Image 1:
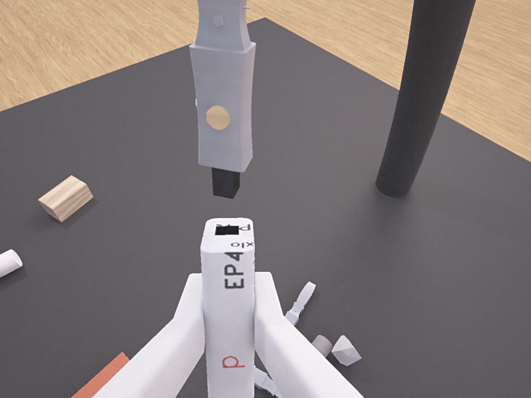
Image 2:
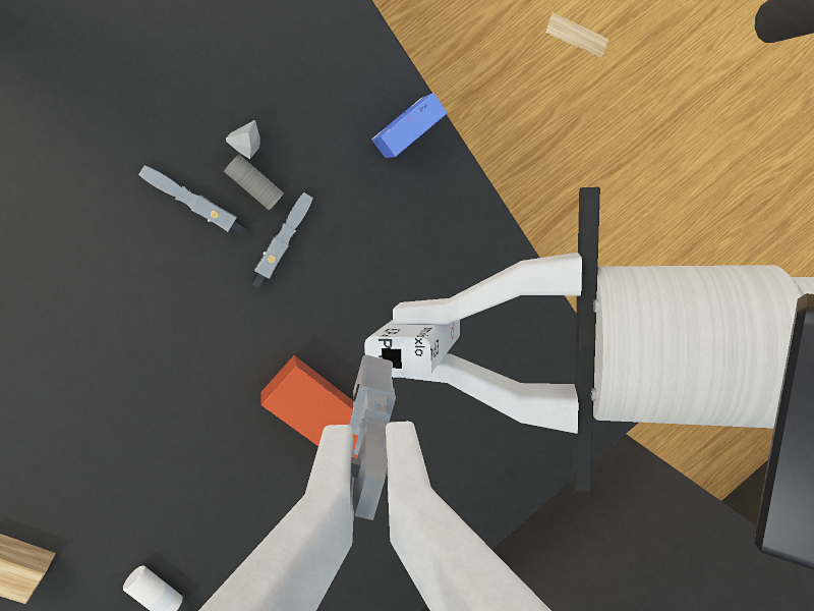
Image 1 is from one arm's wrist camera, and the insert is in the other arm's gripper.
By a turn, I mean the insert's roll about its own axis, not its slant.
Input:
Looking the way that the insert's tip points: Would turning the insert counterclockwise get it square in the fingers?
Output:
yes

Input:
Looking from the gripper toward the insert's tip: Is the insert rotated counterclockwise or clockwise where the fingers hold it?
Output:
clockwise
